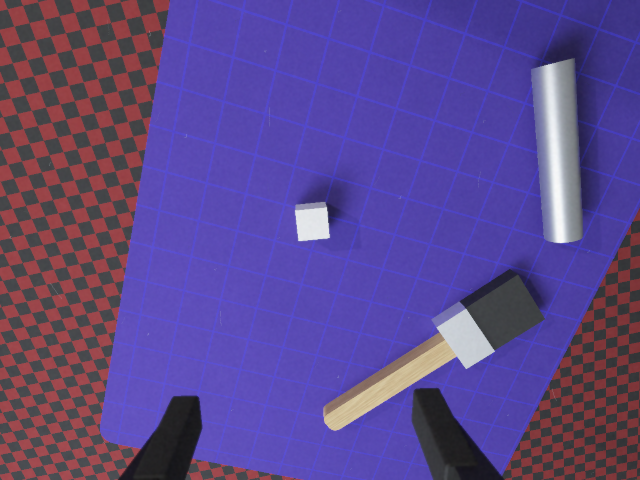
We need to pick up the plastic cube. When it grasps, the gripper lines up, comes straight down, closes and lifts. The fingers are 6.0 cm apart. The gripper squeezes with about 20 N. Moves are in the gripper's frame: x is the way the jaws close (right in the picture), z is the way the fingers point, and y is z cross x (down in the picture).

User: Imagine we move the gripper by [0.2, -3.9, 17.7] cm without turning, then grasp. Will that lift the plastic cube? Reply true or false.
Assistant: false

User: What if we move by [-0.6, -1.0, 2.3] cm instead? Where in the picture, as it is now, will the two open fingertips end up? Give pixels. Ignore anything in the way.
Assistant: [196, 340] and [376, 335]

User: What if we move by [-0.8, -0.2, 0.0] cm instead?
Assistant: [170, 406] and [383, 399]
